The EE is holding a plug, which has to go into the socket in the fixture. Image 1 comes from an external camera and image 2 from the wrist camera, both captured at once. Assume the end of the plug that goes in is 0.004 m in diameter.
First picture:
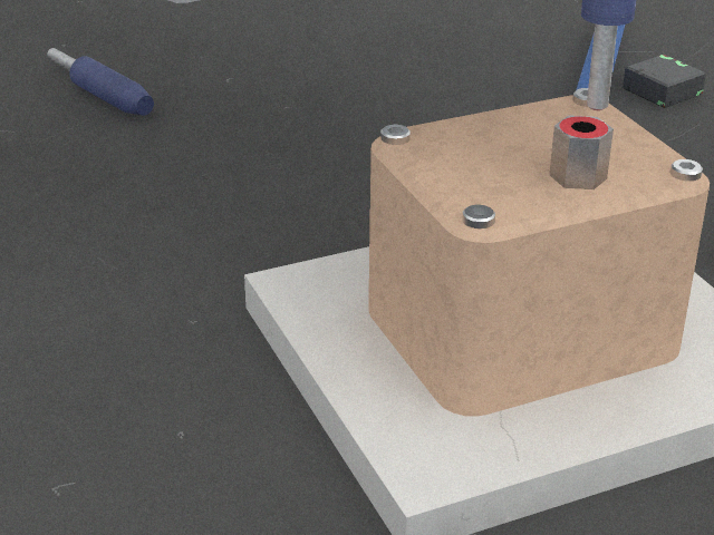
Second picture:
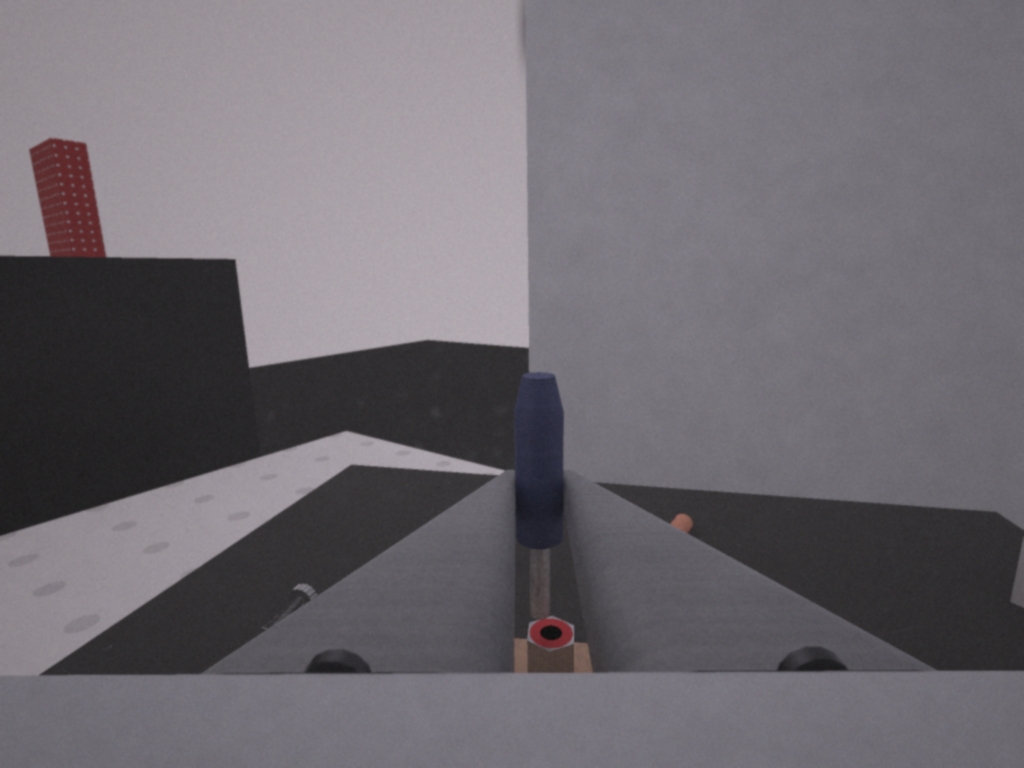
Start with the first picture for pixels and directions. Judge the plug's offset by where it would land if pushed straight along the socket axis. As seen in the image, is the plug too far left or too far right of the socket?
Too far right

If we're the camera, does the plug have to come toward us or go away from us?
toward us

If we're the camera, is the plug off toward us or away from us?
away from us
